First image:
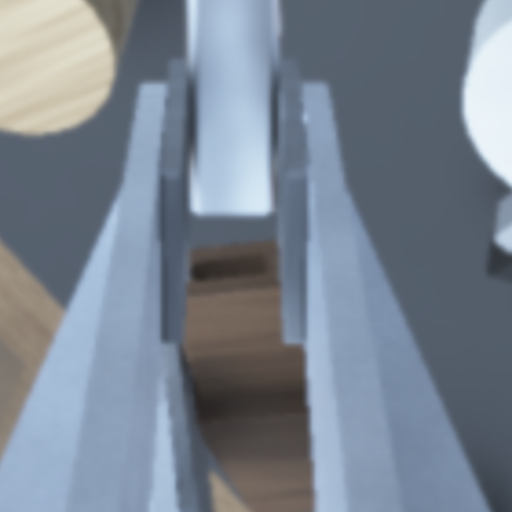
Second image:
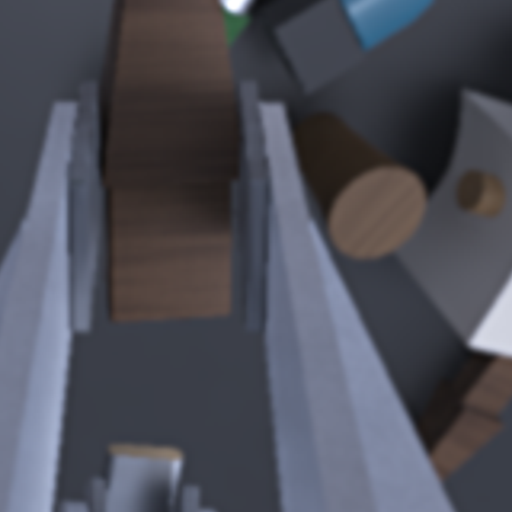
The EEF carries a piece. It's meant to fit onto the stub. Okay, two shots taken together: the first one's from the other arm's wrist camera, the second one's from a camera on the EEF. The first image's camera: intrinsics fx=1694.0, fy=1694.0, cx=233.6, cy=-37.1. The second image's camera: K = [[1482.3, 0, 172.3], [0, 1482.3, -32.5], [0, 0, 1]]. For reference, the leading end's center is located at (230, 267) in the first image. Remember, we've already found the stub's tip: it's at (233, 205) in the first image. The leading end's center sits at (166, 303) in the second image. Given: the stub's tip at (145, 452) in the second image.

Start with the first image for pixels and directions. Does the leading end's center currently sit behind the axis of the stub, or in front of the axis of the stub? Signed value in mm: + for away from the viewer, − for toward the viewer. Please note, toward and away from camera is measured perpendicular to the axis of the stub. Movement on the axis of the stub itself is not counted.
6

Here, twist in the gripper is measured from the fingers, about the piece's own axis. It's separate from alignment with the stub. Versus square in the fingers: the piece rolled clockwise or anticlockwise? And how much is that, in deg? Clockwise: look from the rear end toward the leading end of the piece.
7 deg anticlockwise

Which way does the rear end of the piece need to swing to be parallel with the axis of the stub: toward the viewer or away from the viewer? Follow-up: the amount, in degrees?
0 deg

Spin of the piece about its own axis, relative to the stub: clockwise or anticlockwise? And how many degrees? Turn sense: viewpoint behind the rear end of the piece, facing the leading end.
1 deg anticlockwise

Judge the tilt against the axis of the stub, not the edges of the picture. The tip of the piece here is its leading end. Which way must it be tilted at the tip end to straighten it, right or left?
right

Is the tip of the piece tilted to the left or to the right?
The tip is tilted to the left.
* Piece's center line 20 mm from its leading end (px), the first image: (256, 369)
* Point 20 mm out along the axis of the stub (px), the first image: (232, 320)
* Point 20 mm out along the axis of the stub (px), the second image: (173, 310)
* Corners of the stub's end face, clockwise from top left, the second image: (108, 443), (180, 449), (182, 461), (109, 455)
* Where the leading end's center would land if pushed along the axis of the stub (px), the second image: (142, 424)
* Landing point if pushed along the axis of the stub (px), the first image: (230, 166)

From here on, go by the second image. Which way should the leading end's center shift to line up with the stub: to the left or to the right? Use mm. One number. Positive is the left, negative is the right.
-1
